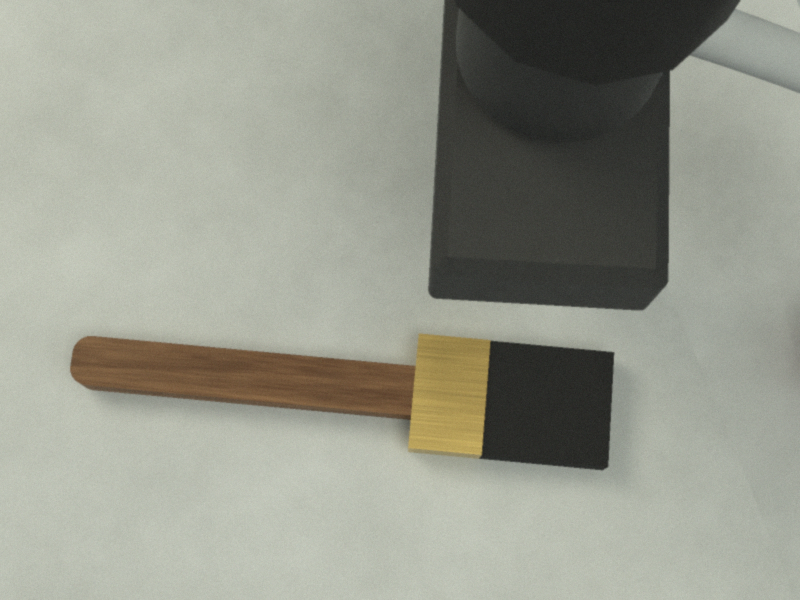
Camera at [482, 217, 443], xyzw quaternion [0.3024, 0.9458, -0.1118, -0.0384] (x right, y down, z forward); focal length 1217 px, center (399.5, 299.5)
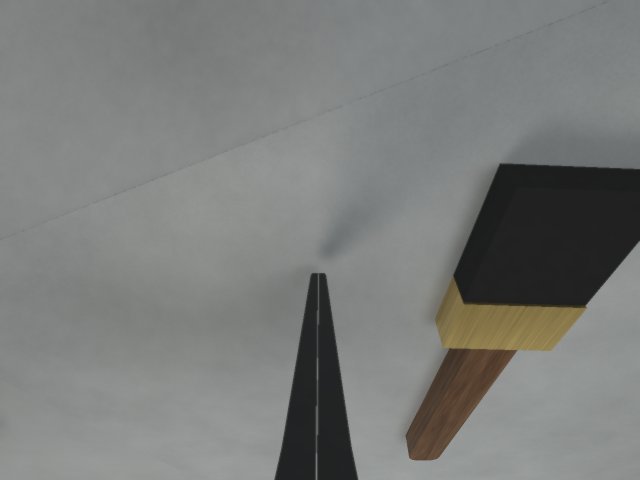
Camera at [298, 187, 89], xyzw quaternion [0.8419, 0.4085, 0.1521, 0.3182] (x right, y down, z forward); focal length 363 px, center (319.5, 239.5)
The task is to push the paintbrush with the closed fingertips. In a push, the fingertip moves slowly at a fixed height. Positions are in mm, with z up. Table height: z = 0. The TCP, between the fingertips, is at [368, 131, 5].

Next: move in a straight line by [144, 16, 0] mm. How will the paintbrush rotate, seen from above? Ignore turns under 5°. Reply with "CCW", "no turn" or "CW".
CCW
